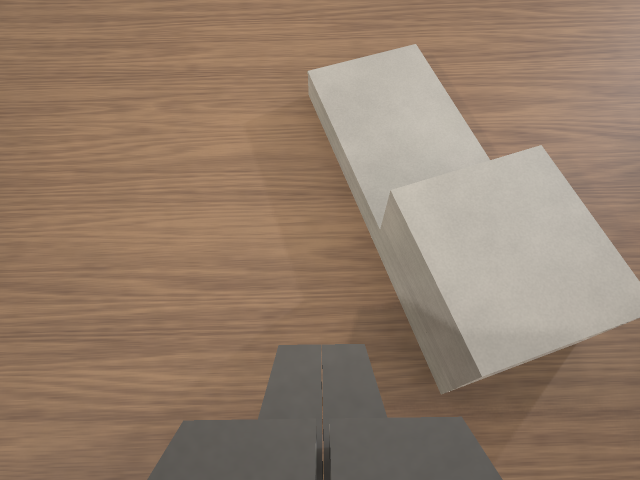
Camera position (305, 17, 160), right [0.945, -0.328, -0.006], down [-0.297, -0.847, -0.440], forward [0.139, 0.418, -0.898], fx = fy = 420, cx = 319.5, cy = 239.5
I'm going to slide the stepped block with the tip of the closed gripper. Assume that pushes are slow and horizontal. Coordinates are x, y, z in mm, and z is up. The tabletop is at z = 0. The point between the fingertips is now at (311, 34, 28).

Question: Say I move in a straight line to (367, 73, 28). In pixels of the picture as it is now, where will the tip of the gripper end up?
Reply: (433, 217)

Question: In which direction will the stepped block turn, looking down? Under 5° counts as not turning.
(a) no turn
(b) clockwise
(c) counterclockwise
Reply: a
